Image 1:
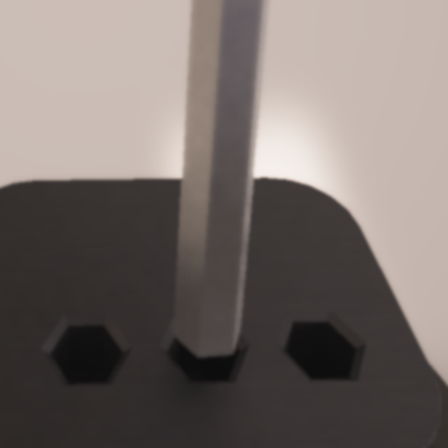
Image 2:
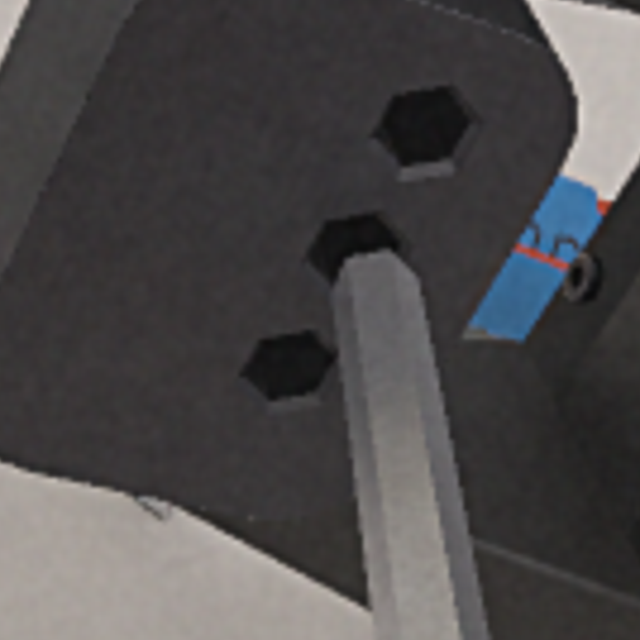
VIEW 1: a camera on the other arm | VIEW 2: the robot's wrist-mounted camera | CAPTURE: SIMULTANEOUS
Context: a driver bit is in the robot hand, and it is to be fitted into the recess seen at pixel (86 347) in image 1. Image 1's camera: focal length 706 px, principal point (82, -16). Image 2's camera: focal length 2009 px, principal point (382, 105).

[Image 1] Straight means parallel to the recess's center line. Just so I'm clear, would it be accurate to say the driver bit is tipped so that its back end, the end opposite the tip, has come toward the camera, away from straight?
No
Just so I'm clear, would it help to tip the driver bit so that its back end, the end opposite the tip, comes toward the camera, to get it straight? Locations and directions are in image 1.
Yes
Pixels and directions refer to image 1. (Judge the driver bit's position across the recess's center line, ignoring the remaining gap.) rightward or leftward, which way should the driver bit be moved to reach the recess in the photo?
leftward
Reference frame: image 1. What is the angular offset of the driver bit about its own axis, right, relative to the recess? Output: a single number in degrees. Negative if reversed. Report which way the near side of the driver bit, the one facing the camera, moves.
5
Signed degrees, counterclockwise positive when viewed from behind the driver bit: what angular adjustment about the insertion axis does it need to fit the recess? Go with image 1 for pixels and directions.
-5
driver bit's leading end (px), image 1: (206, 335)
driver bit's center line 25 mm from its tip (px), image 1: (225, 77)
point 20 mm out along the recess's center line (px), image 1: (87, 175)
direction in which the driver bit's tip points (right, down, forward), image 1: [-0.01, 0.95, 0.30]
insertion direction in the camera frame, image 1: [0.00, 0.90, 0.43]
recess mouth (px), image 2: (291, 372)
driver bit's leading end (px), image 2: (374, 282)
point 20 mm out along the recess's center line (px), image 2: (347, 571)
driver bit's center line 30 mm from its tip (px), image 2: (422, 577)
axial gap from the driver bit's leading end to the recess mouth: 2.5 mm
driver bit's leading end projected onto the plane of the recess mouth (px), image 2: (366, 261)
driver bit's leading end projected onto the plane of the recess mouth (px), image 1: (204, 354)
